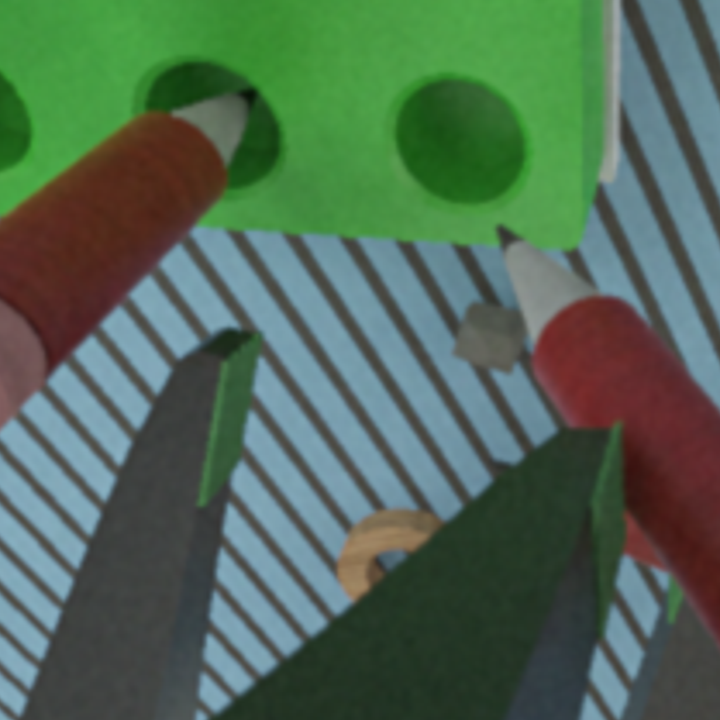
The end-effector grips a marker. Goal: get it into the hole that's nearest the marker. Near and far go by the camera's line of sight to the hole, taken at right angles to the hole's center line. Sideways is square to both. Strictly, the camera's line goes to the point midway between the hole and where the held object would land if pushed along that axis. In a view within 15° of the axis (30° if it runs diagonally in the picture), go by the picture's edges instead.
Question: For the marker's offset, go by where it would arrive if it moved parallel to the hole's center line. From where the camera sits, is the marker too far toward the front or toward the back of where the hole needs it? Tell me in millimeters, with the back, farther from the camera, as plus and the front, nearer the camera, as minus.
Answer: +1 mm
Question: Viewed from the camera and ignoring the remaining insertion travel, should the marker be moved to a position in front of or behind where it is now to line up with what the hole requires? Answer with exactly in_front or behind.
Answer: in_front
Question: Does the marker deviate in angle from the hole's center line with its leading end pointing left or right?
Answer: left
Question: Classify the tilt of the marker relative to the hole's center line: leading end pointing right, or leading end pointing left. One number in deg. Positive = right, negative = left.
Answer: -28
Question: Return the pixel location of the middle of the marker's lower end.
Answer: (499, 228)
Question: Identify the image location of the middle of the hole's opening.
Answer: (458, 147)
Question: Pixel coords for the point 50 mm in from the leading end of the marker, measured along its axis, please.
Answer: (619, 386)
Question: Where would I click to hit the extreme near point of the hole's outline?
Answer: (484, 91)
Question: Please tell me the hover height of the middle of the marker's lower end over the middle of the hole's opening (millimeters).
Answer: 20 mm
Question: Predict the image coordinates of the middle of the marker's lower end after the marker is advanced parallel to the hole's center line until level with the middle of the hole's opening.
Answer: (518, 184)
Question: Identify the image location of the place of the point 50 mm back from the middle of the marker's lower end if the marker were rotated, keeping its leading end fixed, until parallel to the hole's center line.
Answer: (436, 380)
